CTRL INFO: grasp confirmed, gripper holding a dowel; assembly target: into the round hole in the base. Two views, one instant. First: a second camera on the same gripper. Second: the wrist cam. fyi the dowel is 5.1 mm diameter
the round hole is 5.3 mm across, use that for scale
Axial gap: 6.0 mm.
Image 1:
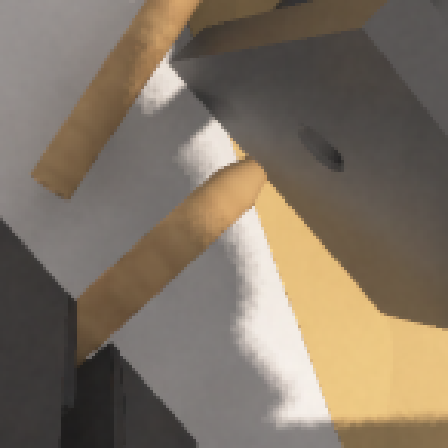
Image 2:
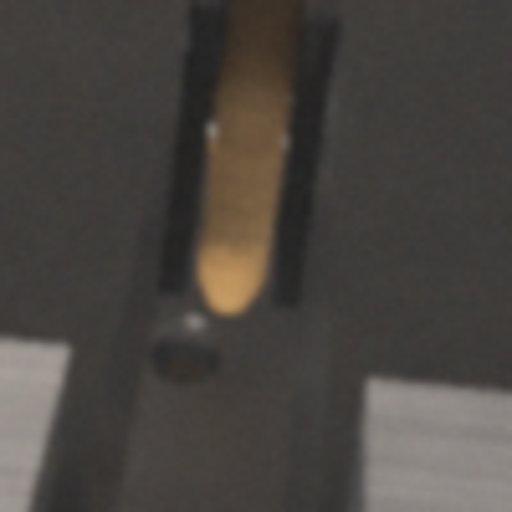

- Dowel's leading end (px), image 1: [256, 167]
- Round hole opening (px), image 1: [320, 148]
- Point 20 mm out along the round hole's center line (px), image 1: [184, 289]
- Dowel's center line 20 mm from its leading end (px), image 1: [110, 302]
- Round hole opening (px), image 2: [187, 349]
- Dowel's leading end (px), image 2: [228, 297]
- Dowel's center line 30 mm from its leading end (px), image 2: [263, 25]
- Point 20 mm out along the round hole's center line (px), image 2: [190, 193]
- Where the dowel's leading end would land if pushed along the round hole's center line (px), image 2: [226, 340]
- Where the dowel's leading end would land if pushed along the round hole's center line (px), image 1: [296, 126]

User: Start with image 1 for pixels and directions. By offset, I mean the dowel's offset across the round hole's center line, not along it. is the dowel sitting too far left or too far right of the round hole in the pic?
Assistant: too far left

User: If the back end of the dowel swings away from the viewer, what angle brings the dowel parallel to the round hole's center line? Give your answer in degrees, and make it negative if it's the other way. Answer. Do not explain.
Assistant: -1

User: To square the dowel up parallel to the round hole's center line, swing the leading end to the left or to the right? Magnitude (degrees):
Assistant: Left, 3 degrees

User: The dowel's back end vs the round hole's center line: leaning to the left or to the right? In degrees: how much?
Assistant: Left, 3 degrees

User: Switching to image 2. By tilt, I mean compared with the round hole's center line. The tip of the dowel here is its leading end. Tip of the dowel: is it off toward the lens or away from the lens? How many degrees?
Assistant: Toward the lens, 2°
